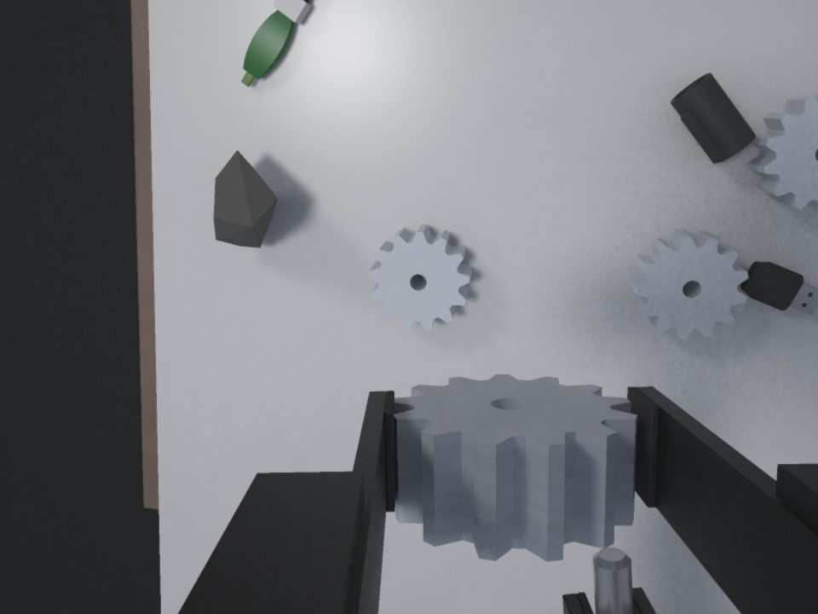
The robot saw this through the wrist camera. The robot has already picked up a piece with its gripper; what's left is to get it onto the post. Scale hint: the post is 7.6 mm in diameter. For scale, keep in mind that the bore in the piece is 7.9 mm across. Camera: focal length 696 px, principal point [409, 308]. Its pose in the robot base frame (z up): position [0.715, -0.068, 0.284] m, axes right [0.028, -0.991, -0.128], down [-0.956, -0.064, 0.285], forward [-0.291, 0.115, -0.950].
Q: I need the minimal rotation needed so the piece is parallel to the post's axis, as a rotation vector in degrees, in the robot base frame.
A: [1, -3, 4]

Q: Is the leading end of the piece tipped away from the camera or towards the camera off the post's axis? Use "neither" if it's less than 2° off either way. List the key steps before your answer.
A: If it were straight, the piece would be seen about 62° from end-on
It's seen about 66° from end-on
Its back end leans 66 - 62 = 4° away from the camera, so its leading end points towards the camera
Answer: towards

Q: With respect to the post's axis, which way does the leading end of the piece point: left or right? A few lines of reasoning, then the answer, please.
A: Leading end at [510, 502]
20 mm back along its center line: [510, 406]
If it were straight, that would be at [502, 408]
The difference has a component of 7.6 px right
At about 5.12 px/mm, that's 7.6 / 5.12 = 1.5 mm
Its back end leans asin(1.5 / 20) = 4° that way, so its leading end points left
Answer: left

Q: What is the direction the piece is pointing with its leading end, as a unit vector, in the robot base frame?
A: [-0.99, -0.06, 0.13]

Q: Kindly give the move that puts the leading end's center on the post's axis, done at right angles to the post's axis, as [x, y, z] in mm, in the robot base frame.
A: [2.7, -19.2, -0.8]

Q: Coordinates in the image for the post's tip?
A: [611, 554]

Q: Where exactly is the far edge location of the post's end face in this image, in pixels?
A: [610, 547]

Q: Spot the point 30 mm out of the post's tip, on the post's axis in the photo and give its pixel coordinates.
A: [604, 413]

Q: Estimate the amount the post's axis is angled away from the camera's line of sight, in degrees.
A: 59°

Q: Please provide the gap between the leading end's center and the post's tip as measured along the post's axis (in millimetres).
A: 12.4 mm

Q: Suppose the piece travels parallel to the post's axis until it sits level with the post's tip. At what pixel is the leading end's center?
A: [514, 557]
